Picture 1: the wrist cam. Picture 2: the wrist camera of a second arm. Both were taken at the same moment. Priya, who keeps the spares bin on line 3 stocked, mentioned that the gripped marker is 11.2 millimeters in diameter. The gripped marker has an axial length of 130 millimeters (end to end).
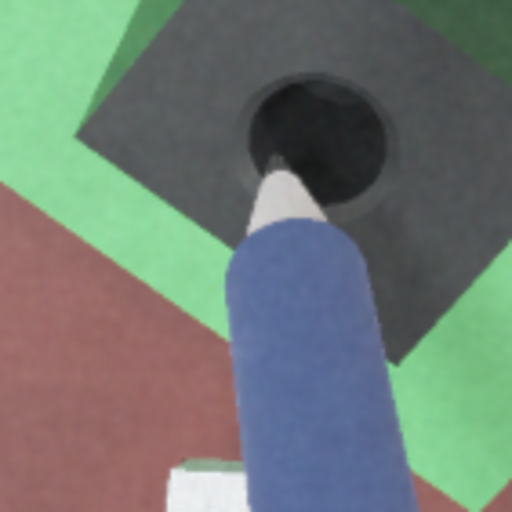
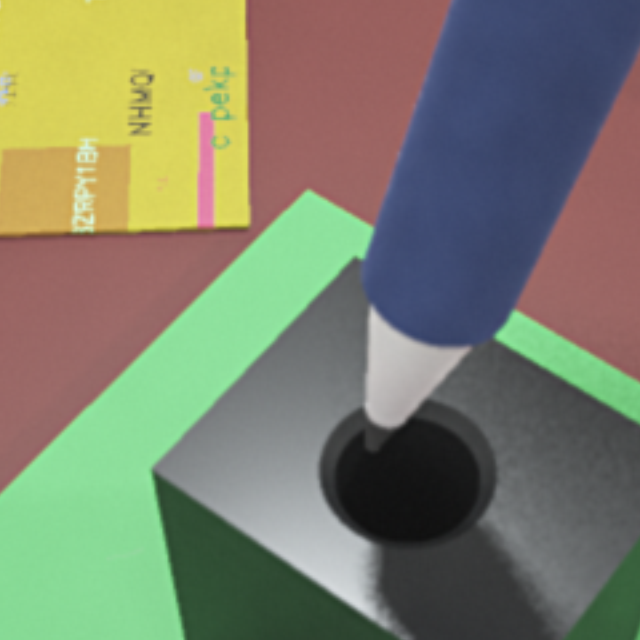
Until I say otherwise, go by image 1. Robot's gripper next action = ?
Tilt the gripped marker's tail end 11° to the left and 3° away from the viewer, pivoting on its leading end. Shift the gripped marker 3.1 mm to the right. Then slide it straight in.
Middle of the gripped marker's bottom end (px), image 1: [276, 160]
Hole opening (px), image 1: [315, 150]
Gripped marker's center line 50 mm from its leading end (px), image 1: [327, 476]
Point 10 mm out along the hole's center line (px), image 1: [301, 201]
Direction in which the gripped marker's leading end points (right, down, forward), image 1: [-0.14, -0.37, 0.92]
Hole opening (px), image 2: [407, 470]
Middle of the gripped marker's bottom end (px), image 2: [371, 445]
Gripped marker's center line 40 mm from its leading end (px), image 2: [511, 105]
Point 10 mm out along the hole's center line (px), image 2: [411, 404]
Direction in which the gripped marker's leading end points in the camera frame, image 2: [-0.20, 0.53, 0.82]
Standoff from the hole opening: 3.3 mm
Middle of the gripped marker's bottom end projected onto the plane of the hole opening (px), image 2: [371, 466]
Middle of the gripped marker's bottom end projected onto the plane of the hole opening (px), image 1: [281, 144]
